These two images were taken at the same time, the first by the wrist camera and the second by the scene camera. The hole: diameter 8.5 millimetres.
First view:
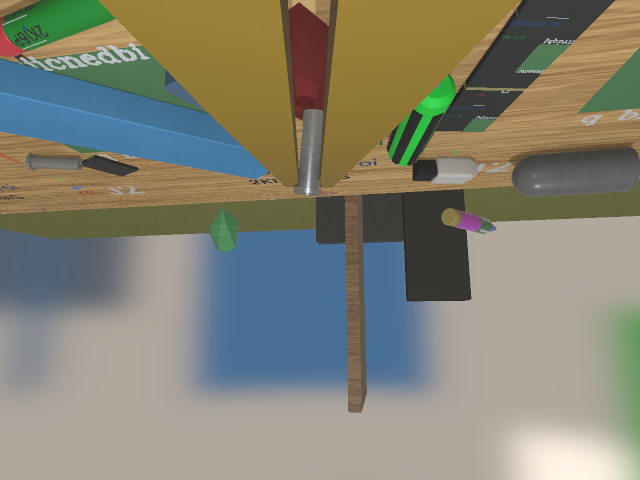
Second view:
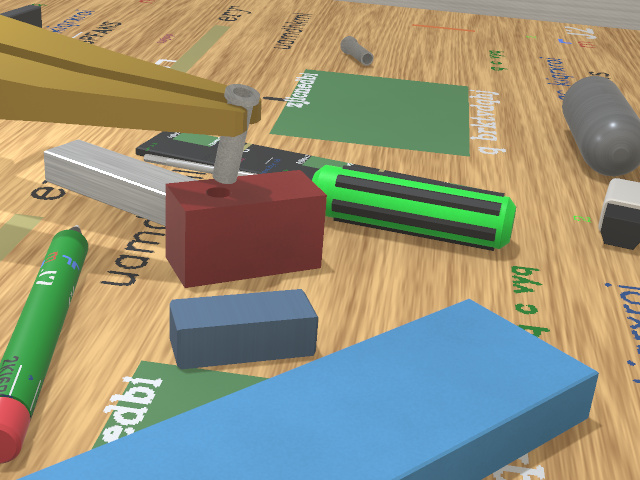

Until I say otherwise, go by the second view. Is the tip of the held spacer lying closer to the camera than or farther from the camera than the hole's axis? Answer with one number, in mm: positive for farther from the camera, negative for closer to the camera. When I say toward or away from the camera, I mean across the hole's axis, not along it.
3.3

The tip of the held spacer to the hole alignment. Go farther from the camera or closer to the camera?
closer

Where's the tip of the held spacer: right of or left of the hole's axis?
right

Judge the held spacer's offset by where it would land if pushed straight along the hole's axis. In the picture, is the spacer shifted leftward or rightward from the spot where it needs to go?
It's shifted rightward.

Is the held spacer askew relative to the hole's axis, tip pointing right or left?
left

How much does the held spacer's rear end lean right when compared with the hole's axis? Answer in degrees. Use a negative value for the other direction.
9

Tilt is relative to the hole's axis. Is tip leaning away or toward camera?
away

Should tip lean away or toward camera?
toward
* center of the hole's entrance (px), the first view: [304, 101]
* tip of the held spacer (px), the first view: [314, 112]
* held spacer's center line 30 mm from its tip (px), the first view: [307, 189]
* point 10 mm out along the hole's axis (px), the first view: [304, 125]
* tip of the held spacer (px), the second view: [224, 177]
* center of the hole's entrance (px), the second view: [218, 192]
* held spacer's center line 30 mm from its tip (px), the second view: [241, 97]
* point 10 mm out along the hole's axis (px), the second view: [219, 164]
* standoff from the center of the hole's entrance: 4.1 mm
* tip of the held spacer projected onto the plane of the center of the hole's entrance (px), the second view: [224, 188]
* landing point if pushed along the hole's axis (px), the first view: [314, 102]

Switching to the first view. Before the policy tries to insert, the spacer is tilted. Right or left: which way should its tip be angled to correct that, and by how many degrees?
Left, 5 degrees

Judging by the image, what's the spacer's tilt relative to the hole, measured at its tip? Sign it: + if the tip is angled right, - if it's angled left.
5°
